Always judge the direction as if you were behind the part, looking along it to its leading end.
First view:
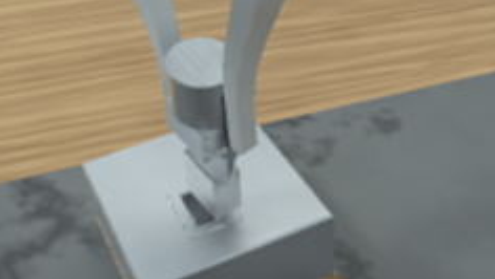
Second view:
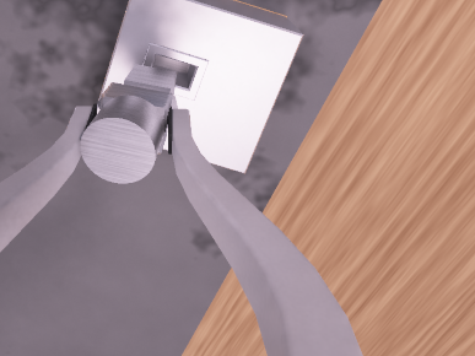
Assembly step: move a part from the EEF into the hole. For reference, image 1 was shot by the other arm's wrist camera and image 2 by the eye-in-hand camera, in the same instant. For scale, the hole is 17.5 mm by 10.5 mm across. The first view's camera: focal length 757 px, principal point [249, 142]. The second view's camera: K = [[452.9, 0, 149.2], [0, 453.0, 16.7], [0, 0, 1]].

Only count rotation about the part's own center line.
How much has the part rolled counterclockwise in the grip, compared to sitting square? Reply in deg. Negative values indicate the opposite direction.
-7

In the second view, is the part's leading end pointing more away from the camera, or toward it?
away

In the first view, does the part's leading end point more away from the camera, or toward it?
away
